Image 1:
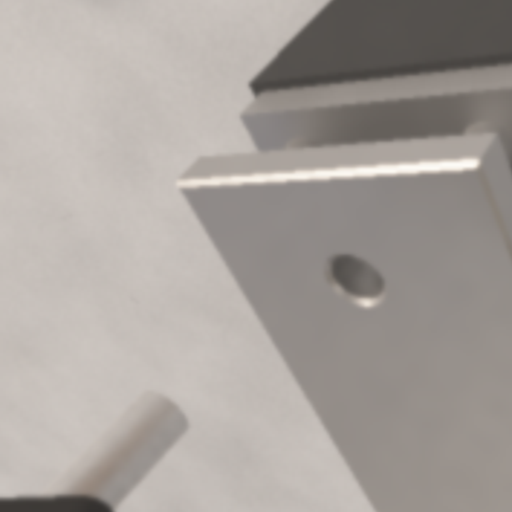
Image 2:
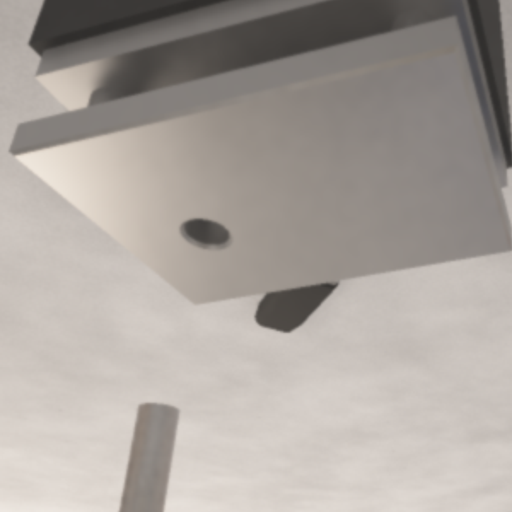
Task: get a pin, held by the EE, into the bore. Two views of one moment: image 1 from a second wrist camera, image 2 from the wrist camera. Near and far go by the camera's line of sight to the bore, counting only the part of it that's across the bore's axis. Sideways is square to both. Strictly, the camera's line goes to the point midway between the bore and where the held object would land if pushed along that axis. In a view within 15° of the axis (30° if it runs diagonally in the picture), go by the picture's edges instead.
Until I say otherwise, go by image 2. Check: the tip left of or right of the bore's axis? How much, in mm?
1.9 mm left

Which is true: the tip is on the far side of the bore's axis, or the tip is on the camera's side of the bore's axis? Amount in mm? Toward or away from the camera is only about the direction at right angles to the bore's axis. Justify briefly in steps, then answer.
Image 2: tip at (159, 408), bore at (206, 234)
Image 1: tip at (164, 412), bore at (355, 280)
Let g be the gap along the axis, d the offset away from image 2's camera, and s the offset to the right in image 2
s ≈ -1.9 mm
In image 2 it looks 20.5 mm out along the axis: 0.81 g + 0.58 d + 0.01 s = 20.5
In image 1 it looks -6.1 mm across the axis (right is positive): -0.99 d + 0.15 s = -6.1
Solving: g = 21.1 mm, d = 5.9 mm
Final answer: 5.9 mm to the far side

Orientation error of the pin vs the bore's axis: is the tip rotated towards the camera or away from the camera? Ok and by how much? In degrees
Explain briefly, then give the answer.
Tip at (159, 408)
10 mm back along its center line: (144, 495)
If it were straight, that would be at (144, 493)
The difference has a component of 2.2 px away from the camera
At about 2.24 px/mm, that's 2.2 / 2.24 = 1.0 mm
Its back end leans asin(1.0 / 10) = 6° that way, so its tip points towards the camera
Final answer: 6 degrees towards
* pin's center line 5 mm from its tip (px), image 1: (117, 460)
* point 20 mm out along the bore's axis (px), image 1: (238, 450)
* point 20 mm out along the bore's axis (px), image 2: (182, 382)
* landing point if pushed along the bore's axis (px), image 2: (186, 257)
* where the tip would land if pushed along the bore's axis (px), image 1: (300, 236)

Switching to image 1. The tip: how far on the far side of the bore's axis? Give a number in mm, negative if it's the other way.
-0.7

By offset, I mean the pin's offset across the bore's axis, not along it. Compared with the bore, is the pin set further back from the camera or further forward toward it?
Further forward
